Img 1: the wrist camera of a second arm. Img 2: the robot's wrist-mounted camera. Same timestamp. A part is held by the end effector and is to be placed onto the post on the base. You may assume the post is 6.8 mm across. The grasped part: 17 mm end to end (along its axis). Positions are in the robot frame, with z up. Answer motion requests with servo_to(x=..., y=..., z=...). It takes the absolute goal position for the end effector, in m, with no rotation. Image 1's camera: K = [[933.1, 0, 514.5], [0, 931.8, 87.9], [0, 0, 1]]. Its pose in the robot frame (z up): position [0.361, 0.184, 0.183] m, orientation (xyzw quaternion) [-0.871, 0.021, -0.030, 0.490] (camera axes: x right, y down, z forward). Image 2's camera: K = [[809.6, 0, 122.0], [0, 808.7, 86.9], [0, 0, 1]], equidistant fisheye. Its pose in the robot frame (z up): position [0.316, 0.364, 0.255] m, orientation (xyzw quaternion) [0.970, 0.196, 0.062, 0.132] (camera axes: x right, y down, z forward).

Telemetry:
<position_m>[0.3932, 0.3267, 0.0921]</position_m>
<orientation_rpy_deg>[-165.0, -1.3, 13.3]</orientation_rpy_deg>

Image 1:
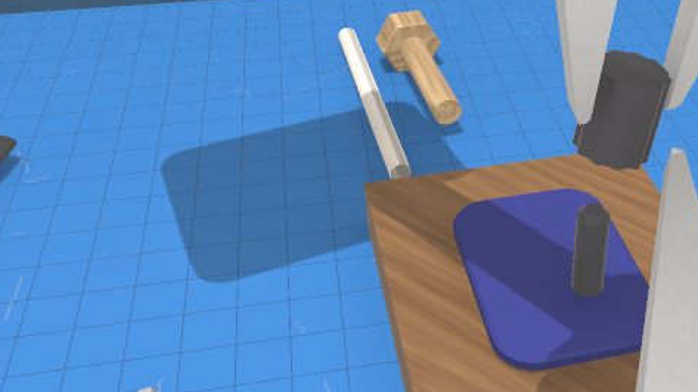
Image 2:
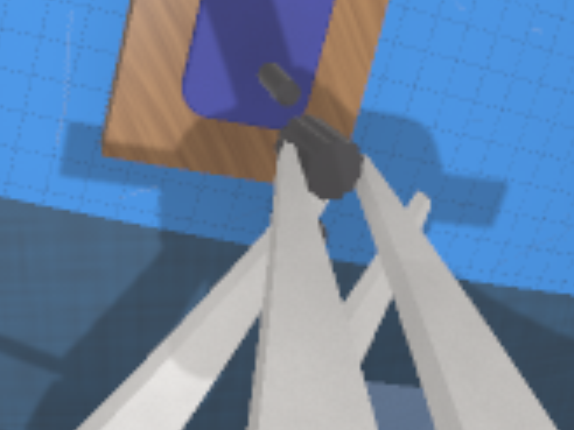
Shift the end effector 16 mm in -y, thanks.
servo_to(x=0.3932, y=0.3107, z=0.0921)
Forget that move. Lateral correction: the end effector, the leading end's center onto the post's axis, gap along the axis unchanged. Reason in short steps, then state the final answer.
Now at [0.3932, 0.3267, 0.0921]
Move by [-0.0007, 0.0060, 0.0000]
x: 0.3932 - 0.0007 = 0.3925
y: 0.3267 + 0.0060 = 0.3327
z: 0.0921 + 0.0000 = 0.0921
Answer: servo_to(x=0.3925, y=0.3327, z=0.0921)
